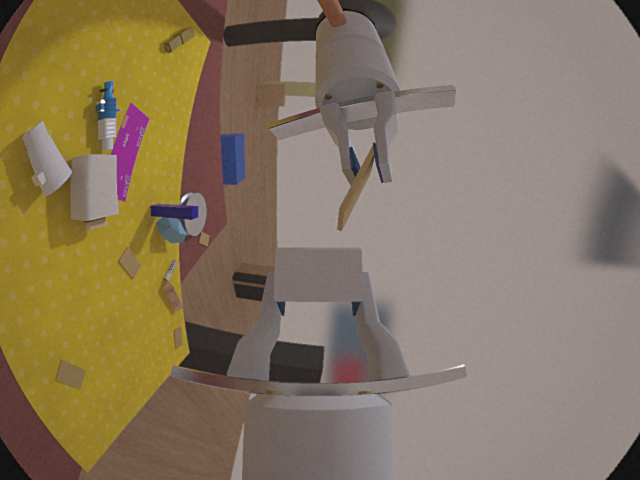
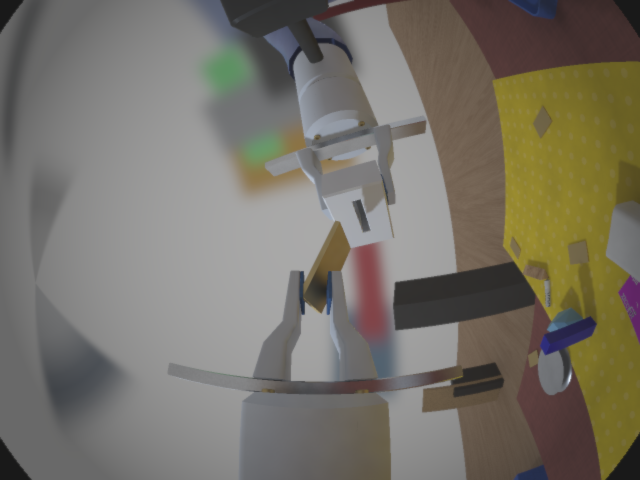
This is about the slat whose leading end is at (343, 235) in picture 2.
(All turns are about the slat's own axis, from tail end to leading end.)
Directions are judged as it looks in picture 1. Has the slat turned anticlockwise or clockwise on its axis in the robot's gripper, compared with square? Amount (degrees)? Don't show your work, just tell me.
Clockwise, 21°
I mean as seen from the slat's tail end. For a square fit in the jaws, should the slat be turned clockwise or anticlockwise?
Clockwise
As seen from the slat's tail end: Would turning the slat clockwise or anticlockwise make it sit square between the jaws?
Clockwise
